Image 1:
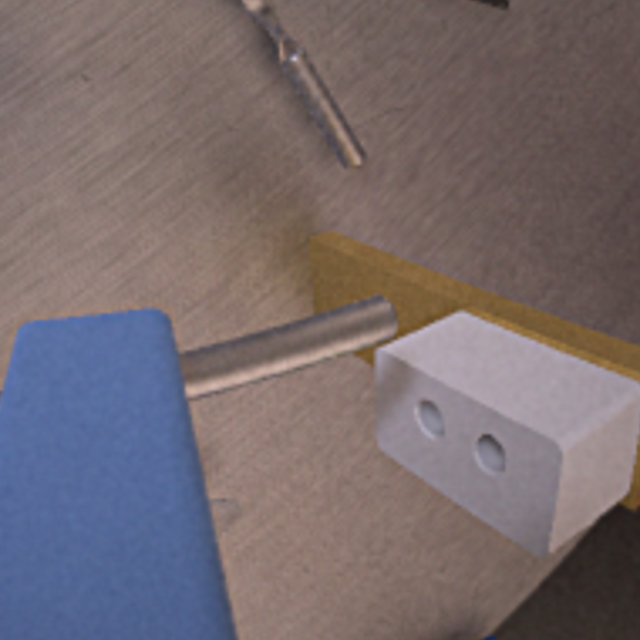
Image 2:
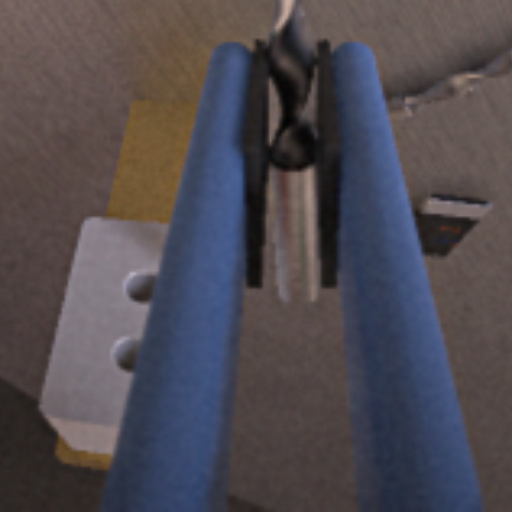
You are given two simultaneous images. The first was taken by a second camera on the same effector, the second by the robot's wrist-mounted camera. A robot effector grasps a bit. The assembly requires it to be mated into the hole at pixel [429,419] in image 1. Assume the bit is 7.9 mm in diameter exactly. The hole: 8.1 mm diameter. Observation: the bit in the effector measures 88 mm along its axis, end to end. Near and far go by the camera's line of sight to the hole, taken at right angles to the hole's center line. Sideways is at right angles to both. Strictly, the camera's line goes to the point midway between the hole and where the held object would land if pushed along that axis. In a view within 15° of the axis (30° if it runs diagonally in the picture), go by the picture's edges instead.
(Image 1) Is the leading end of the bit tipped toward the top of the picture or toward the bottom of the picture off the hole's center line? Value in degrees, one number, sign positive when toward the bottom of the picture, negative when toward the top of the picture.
+4

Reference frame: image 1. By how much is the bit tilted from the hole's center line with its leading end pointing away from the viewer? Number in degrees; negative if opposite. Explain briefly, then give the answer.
Leading end at (387, 315)
30 mm back along its center line: (216, 368)
If it were straight, that would be at (226, 376)
The difference has a component of 8.3 px away from the viewer
At about 2.35 px/mm, that's 8.3 / 2.35 = 3.5 mm
Its tail end leans asin(3.5 / 30) = 7° that way, so its leading end points toward the viewer
Answer: -7

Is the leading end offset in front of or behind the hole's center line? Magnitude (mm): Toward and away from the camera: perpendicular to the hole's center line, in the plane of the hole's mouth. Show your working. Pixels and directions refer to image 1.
Image 1: leading end at (387, 315), hole at (429, 419)
Image 2: leading end at (299, 292), hole at (143, 286)
Let g be the gap along the axis, d the offset away from image 1's camera, and s the offset downward in image 1
s ≈ -21.2 mm
In image 1 it looks -1.3 mm out along the axis: 0.85 g + 0.53 d + 0.04 s = -1.3
In image 2 it looks -9.6 mm out along the axis: 0.51 g + 0.83 d - 0.23 s = -9.6
Solving: g = 16.8 mm, d = -27.7 mm
Answer: In front, 27.7 mm
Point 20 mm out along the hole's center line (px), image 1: (347, 458)
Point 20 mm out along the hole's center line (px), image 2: (129, 240)
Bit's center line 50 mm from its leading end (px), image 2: (290, 105)
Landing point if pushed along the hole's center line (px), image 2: (299, 327)
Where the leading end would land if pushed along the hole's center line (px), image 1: (461, 282)
